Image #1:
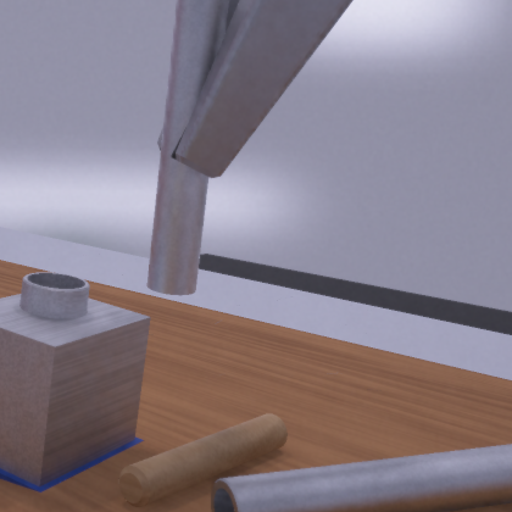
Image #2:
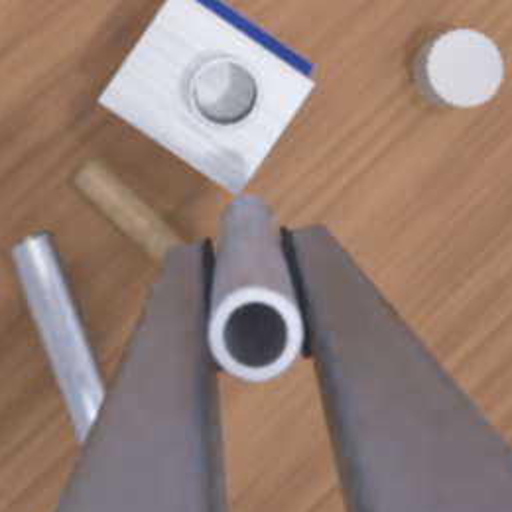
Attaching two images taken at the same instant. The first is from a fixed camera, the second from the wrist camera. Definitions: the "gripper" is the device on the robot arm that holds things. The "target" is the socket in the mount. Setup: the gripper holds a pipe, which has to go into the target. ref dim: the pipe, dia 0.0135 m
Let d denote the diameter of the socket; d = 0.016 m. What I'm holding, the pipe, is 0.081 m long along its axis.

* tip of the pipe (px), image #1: (171, 288)
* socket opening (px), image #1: (56, 280)
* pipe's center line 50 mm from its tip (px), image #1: (190, 107)
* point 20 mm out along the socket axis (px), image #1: (64, 209)
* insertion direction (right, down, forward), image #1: [-0.10, 0.98, 0.19]
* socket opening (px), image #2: (225, 93)
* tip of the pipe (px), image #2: (247, 222)
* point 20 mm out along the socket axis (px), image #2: (226, 98)
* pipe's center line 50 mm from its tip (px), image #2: (251, 276)
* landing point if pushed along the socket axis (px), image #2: (247, 221)
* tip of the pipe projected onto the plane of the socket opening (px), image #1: (171, 289)
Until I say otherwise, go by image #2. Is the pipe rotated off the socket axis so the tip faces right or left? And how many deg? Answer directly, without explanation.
right, 1°
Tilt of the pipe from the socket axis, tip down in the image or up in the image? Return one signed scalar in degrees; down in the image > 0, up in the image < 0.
+1
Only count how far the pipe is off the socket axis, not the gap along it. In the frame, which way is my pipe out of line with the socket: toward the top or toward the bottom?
bottom
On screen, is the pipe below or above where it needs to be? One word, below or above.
below
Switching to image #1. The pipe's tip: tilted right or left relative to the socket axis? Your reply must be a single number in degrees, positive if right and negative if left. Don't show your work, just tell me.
+1
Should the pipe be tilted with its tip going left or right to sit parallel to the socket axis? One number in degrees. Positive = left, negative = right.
+1
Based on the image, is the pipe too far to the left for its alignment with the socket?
No
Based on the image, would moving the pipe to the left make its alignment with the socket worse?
No
